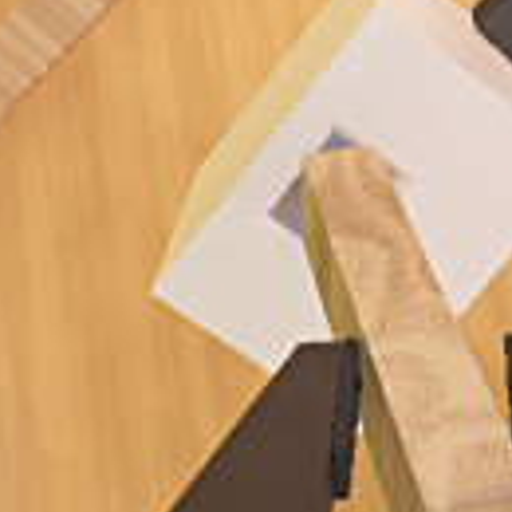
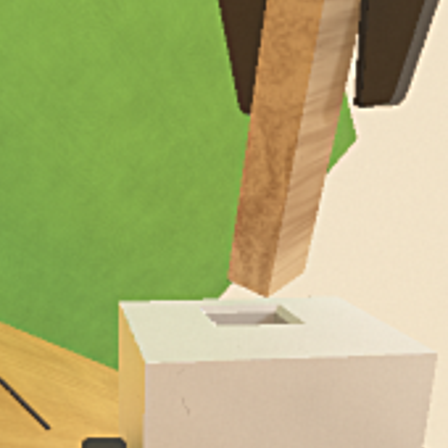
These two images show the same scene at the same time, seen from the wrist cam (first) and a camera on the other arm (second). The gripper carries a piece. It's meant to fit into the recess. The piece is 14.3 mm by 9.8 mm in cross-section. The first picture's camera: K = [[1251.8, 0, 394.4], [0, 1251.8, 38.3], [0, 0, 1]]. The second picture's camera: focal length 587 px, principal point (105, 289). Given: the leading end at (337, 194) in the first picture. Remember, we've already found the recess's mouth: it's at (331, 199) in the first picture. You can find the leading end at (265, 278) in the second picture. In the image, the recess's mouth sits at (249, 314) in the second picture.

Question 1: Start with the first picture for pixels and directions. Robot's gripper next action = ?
Swing the piece's back end 14 degrees to the left and 11 degrees nearer to the camera, pivoting on its leading end. Turn it 39 degrees clockwise, as seen from its back end. Shift the piece 0.7 mm to the left and 3.8 mm further from the camera. Then push it straight in.
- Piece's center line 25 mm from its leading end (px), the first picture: (382, 310)
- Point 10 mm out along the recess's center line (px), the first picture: (329, 227)
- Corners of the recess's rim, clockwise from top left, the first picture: (333, 133), (399, 180), (330, 264), (265, 219)
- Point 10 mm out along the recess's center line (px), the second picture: (252, 268)
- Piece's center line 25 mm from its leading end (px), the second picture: (286, 166)
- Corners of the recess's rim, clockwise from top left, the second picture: (206, 307), (275, 305), (295, 321), (220, 323)
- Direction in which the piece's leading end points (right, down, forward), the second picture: [-0.01, 0.84, 0.54]
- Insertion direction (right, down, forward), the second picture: [0.00, 0.97, 0.26]
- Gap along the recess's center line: 7.5 mm
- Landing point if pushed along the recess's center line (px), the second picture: (263, 311)
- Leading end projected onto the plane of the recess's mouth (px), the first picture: (339, 174)

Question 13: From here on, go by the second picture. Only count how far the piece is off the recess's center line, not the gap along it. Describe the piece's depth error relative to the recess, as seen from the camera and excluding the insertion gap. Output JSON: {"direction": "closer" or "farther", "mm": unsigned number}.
{"direction": "farther", "mm": 2.6}

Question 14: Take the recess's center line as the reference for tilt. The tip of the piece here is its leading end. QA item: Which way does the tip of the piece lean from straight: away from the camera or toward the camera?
The tip leans 17° away from the camera.

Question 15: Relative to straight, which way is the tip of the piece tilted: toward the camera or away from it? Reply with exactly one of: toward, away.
away
